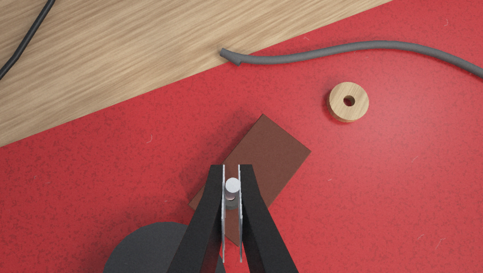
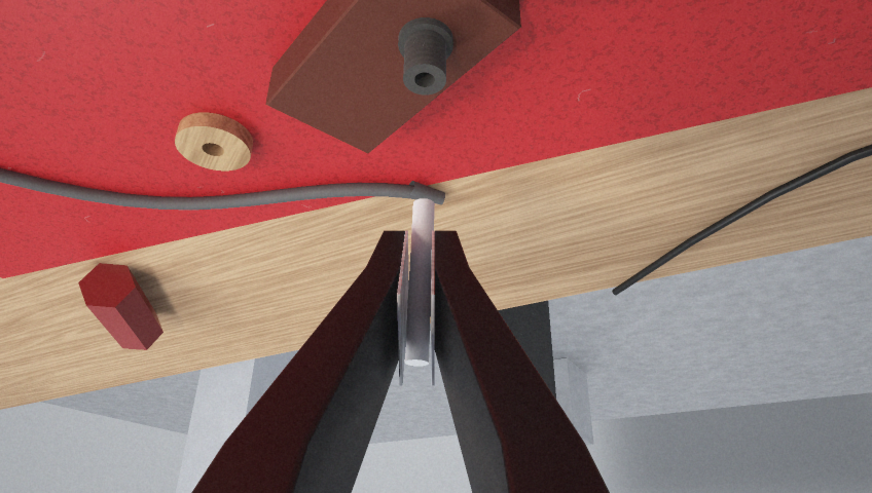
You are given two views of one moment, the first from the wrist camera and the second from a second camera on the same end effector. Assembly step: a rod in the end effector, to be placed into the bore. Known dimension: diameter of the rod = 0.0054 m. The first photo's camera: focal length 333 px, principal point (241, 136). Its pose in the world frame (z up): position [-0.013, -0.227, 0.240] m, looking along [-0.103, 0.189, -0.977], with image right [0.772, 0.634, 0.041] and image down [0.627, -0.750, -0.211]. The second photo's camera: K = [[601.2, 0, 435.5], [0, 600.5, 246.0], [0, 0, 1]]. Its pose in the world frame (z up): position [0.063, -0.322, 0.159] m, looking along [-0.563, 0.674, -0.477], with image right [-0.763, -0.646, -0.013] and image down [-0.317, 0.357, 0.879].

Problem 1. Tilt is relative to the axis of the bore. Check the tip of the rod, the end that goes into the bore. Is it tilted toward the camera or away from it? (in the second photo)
Toward the camera
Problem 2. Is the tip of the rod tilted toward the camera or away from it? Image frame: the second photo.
toward
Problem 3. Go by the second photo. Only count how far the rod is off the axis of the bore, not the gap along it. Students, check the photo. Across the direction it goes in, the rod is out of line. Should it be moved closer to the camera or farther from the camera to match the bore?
Farther
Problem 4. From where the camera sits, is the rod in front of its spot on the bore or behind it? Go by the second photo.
in front
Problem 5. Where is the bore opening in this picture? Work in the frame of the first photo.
(230, 196)
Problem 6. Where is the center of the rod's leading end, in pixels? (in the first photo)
(230, 194)
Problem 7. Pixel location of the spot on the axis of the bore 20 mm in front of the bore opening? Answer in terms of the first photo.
(231, 194)
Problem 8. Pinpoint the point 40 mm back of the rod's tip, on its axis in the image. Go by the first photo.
(232, 185)
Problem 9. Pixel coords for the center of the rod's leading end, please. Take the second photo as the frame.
(423, 204)
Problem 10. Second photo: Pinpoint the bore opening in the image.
(424, 79)
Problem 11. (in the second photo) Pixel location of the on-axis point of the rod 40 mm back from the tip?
(416, 359)
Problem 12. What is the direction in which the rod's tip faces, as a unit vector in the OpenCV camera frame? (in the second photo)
[0.03, -0.90, 0.44]
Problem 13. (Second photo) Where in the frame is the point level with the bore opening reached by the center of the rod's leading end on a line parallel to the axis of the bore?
(427, 77)
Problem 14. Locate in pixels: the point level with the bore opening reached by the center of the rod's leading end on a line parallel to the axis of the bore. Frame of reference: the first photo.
(229, 197)
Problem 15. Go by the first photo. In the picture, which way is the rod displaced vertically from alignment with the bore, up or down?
Down
